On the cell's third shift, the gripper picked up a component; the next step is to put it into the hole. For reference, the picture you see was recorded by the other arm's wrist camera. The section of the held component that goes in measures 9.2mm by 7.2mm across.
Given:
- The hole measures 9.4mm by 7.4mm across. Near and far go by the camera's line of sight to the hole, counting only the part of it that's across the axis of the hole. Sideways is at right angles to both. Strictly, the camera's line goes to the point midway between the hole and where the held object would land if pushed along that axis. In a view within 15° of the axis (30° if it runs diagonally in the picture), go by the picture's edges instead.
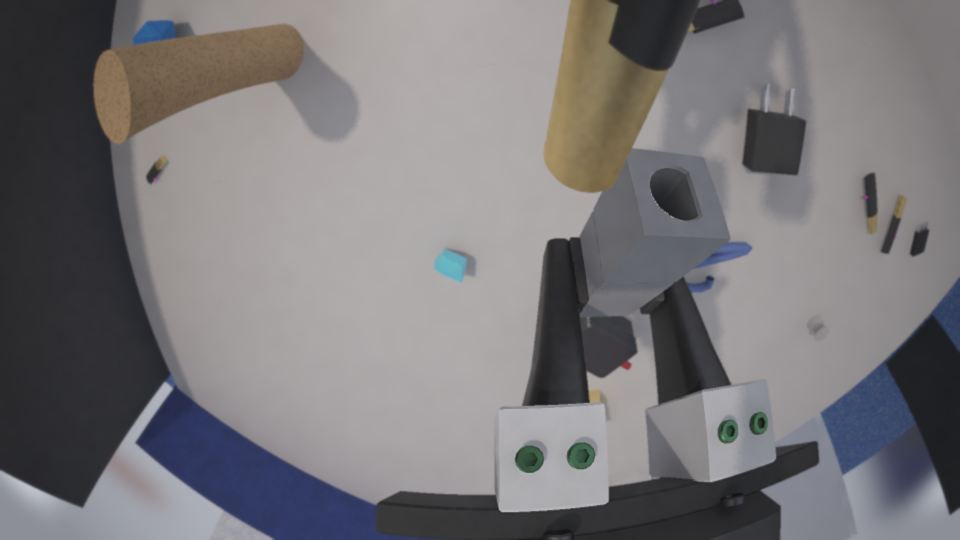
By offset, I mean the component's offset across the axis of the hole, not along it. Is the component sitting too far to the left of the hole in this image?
Yes
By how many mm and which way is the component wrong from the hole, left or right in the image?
12.4 mm left
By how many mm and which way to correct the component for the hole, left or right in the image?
12.4 mm right
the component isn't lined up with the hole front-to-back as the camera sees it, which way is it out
forward, toward the camera
